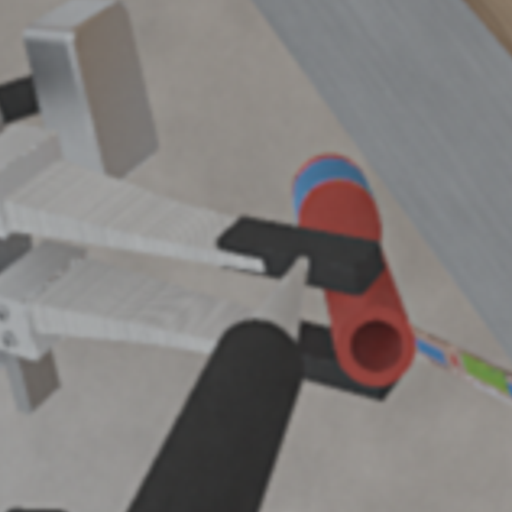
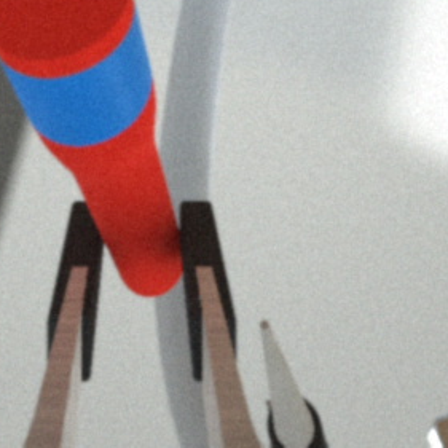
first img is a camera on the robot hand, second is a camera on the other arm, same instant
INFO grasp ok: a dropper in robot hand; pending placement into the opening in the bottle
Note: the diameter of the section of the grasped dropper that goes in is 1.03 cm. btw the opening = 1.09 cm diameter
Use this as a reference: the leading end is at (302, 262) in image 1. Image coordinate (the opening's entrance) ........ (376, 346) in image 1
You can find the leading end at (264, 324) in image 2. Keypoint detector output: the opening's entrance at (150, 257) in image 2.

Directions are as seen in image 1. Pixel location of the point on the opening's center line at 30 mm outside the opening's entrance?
(399, 422)
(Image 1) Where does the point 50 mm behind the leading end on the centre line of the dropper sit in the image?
(257, 367)
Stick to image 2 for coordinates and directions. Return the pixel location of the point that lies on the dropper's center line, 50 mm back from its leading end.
(294, 428)
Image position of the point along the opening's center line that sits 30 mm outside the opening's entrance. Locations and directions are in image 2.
(166, 301)
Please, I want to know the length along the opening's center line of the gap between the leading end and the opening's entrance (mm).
12 mm
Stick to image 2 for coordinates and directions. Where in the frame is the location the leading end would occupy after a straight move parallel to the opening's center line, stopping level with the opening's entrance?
(262, 306)
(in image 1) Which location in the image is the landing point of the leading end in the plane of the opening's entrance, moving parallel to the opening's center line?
(298, 239)
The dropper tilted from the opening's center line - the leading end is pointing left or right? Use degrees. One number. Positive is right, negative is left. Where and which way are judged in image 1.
11
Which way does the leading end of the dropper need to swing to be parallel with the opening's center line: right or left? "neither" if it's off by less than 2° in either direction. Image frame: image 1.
Left
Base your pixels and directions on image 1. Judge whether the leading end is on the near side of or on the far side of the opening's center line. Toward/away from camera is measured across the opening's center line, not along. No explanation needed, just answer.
Near side
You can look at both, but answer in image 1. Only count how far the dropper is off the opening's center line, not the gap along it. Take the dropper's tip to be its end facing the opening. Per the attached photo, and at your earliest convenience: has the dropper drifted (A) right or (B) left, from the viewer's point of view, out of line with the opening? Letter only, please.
B
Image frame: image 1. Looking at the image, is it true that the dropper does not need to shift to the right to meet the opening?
No
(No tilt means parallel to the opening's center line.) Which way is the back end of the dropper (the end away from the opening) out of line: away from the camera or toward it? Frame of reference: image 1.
Toward it
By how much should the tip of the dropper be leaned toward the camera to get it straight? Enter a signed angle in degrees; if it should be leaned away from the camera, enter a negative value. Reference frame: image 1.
6°
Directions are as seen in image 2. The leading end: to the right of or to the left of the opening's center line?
Right
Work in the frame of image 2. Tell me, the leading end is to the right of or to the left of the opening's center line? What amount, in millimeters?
Right, 22 mm
